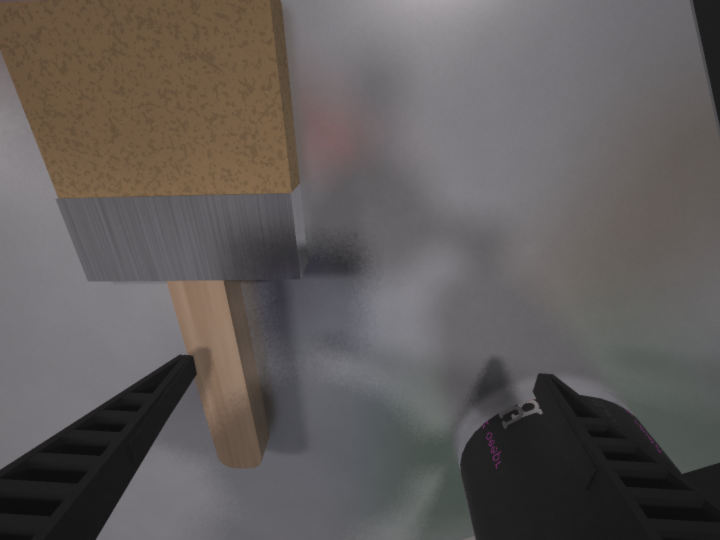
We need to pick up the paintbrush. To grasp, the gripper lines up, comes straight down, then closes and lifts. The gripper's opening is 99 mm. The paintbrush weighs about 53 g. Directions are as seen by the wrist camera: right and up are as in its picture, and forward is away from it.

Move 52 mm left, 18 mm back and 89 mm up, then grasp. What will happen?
It's held firmly, and lifts cleanly.
